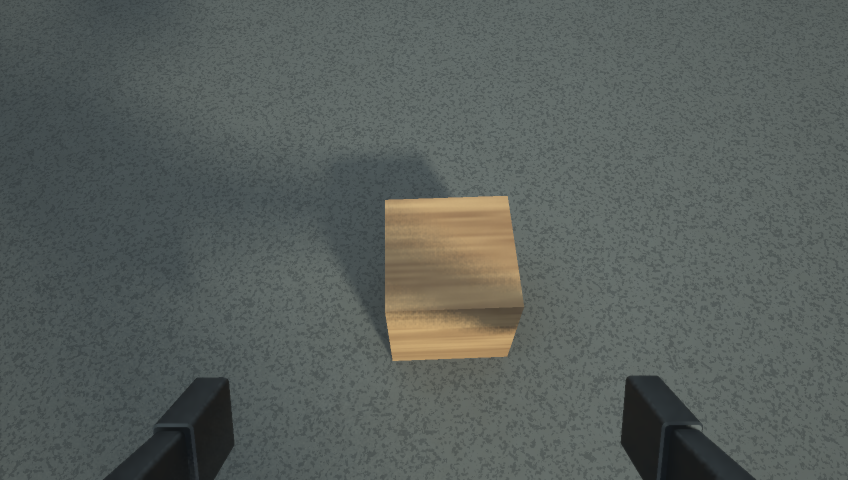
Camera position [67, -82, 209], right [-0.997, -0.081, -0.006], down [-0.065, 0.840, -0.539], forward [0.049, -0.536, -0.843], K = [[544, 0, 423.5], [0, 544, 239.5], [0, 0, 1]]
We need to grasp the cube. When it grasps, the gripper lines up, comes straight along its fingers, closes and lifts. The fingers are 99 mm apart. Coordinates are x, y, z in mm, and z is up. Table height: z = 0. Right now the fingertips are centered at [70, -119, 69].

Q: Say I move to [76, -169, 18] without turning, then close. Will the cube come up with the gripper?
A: Yes.

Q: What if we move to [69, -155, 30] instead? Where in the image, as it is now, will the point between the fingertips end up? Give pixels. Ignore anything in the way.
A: [437, 339]

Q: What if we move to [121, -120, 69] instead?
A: [230, 393]

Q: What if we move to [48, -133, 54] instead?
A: [509, 384]
